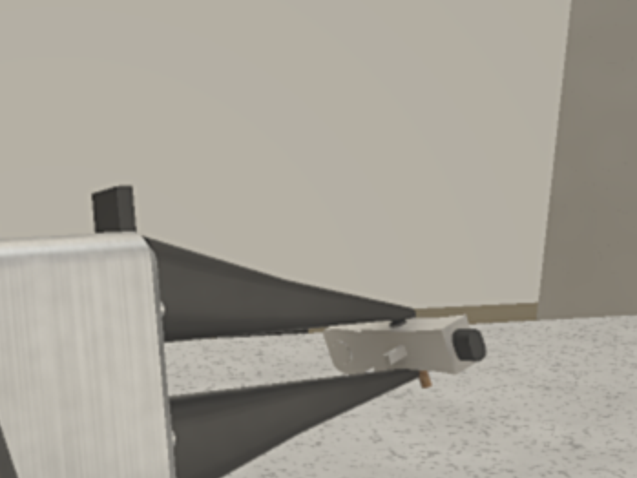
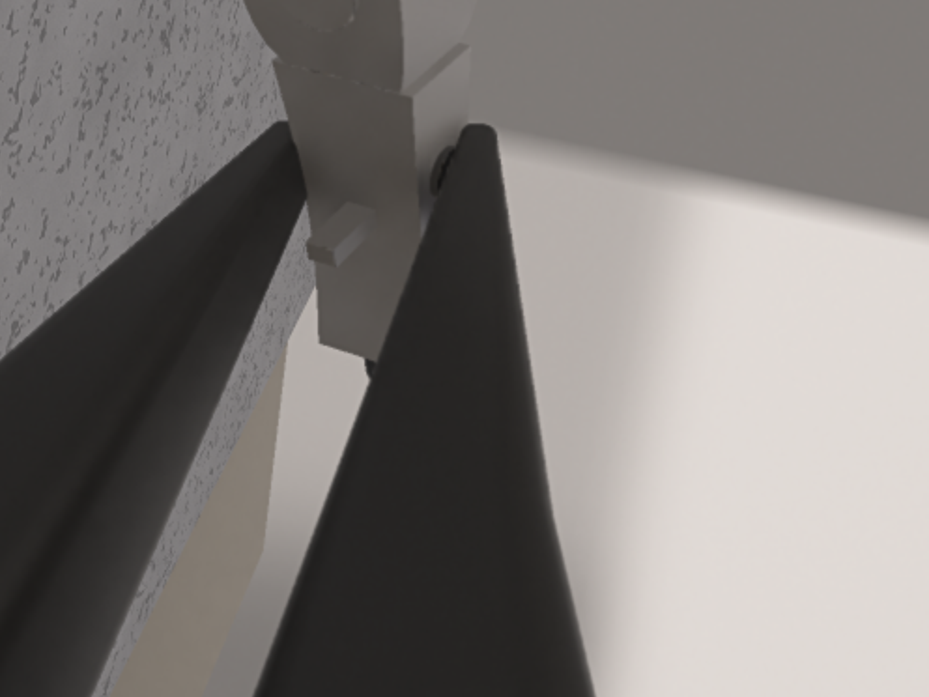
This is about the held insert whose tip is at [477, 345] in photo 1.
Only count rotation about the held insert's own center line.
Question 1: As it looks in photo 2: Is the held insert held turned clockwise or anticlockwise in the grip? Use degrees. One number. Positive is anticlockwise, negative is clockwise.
-19

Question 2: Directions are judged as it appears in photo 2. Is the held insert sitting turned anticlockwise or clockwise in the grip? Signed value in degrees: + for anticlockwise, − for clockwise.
-19

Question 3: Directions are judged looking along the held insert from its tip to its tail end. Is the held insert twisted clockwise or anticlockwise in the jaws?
anticlockwise

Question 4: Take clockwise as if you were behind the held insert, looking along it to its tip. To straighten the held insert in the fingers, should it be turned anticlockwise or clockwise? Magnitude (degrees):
19° anticlockwise
